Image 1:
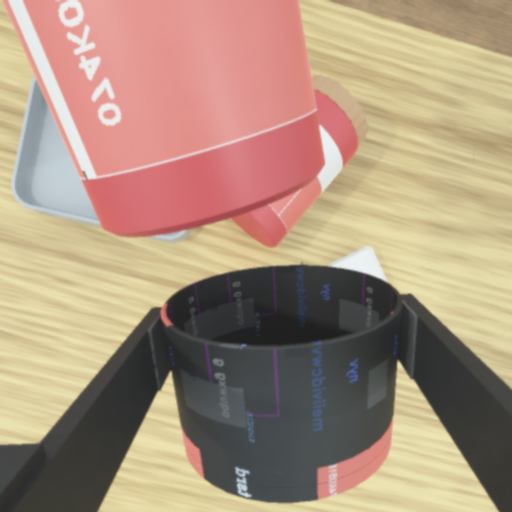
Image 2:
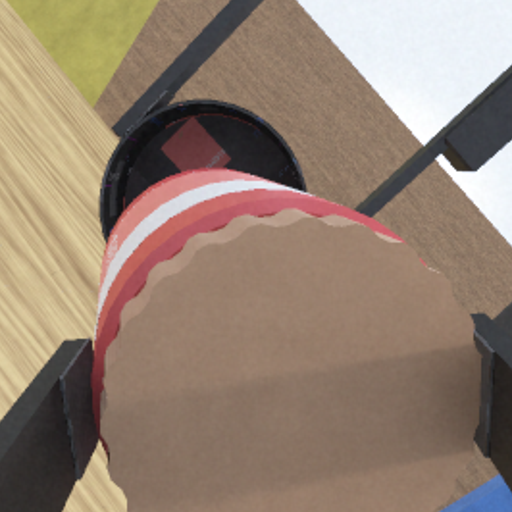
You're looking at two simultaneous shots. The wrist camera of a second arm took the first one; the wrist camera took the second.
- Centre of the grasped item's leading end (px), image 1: (214, 196)
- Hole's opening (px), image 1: (279, 296)
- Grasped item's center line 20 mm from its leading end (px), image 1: (191, 120)
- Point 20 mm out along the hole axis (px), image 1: (276, 226)
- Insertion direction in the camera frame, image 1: [0.06, 0.90, 0.43]
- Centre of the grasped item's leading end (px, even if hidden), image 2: (211, 281)
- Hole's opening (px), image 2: (203, 211)
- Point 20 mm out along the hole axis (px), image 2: (197, 213)
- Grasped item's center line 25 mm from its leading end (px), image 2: (223, 299)
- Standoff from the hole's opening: 2.73 cm
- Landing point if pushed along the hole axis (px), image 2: (217, 271)
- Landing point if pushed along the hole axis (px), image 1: (224, 288)

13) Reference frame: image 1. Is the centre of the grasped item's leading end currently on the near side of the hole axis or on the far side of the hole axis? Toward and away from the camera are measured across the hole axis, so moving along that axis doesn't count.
Far side

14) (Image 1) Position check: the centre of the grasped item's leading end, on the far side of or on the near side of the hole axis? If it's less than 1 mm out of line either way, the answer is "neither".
Far side

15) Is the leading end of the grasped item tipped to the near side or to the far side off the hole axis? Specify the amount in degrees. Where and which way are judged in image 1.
5° to the far side

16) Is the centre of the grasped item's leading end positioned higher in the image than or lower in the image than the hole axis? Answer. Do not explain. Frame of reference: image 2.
Lower

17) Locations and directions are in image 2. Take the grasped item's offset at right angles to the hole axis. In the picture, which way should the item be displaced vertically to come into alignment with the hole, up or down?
Up
